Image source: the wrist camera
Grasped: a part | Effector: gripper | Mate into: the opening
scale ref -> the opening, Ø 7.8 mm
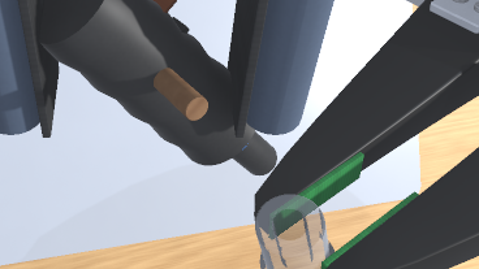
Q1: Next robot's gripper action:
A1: Swing the part's tail end 22° to the right, pivoting on its leading end. Move the part 2.3 mm to the right and 1.0 mm toward the viewer. Then guide it straight in.
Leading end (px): (263, 161)
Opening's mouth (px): (289, 223)
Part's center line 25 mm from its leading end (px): (193, 102)
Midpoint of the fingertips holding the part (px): (143, 102)
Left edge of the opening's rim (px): (272, 226)
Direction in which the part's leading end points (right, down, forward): [0.60, 0.50, 0.62]
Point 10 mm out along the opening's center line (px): (284, 201)
